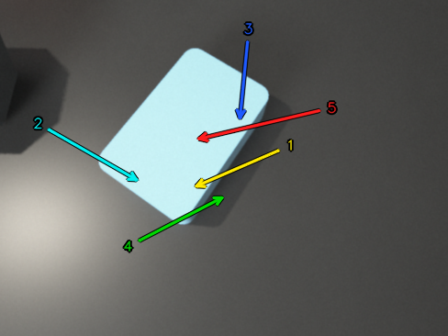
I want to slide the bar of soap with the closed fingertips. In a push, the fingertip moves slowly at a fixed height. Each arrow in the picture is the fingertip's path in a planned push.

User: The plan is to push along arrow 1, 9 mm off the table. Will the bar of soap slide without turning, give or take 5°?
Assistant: No
